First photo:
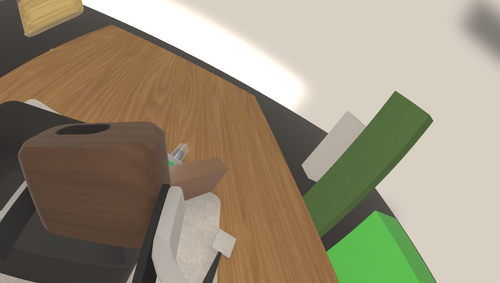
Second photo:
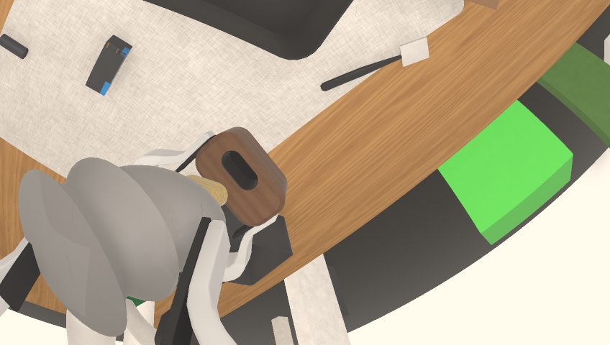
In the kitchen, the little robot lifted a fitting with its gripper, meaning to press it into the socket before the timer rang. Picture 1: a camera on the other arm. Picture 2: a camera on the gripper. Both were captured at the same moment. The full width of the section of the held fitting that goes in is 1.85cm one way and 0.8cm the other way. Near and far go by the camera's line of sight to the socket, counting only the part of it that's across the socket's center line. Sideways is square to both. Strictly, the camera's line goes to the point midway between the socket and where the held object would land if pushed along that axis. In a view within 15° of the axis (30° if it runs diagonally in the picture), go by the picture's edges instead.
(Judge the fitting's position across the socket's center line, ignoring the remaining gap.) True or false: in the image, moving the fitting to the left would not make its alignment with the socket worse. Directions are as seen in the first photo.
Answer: False
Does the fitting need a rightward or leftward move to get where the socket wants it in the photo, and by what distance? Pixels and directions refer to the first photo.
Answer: Rightward, 6 mm
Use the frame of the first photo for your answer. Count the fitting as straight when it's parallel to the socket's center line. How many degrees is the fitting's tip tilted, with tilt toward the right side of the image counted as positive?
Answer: 17°
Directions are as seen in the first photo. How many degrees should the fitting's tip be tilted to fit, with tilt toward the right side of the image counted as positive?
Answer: -17°
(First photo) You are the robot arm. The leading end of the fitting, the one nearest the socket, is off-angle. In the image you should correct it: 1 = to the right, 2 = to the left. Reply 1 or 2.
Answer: 2
